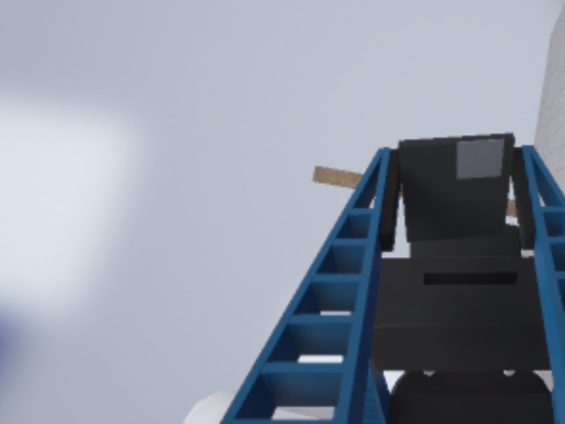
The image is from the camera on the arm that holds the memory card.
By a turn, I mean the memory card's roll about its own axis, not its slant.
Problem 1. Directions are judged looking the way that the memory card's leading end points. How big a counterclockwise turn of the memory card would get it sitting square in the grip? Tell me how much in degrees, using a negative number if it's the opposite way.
-6
